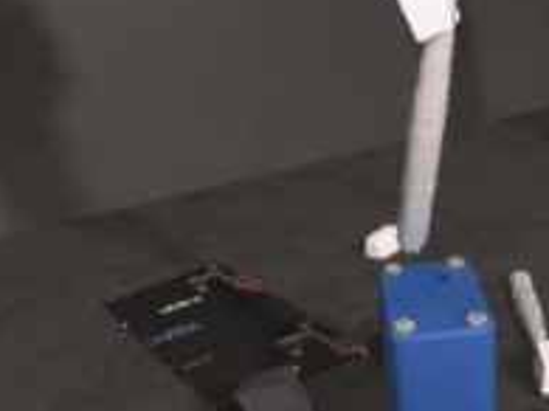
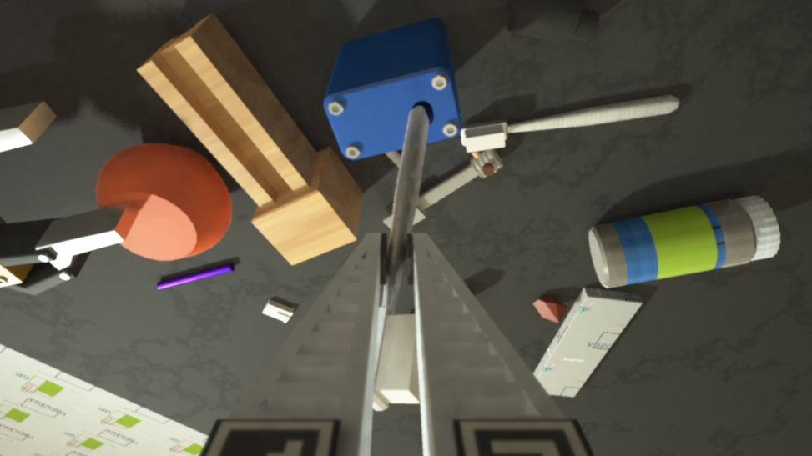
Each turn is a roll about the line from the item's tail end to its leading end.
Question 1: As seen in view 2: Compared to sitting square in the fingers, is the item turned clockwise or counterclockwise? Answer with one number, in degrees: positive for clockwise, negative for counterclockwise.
-20
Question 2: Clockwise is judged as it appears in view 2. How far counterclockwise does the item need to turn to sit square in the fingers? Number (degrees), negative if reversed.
-20
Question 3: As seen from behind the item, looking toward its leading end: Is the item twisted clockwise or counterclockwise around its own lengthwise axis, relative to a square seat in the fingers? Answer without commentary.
Counterclockwise
